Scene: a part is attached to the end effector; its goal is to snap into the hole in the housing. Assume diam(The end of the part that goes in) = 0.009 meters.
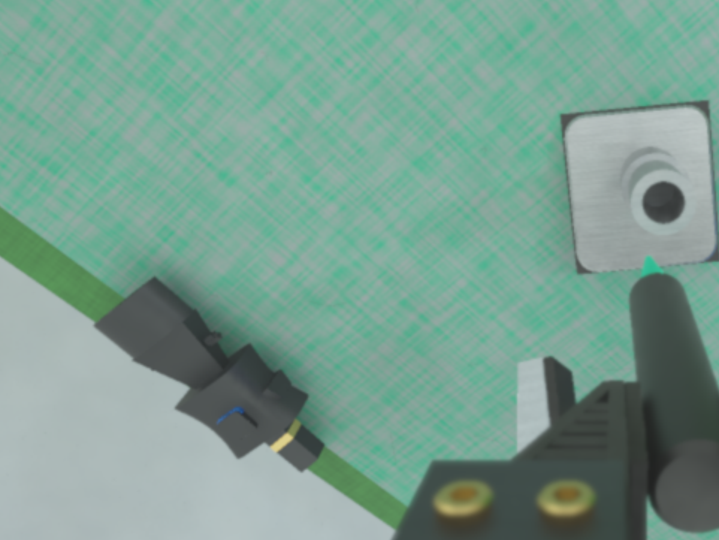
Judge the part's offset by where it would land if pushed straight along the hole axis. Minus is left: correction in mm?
4 mm

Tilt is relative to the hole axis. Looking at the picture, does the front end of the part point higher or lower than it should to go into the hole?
higher

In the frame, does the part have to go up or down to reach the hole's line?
It has to go up in the frame.

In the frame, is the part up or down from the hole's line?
It's down from the line in the frame.

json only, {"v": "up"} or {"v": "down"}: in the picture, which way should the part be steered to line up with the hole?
{"v": "up"}
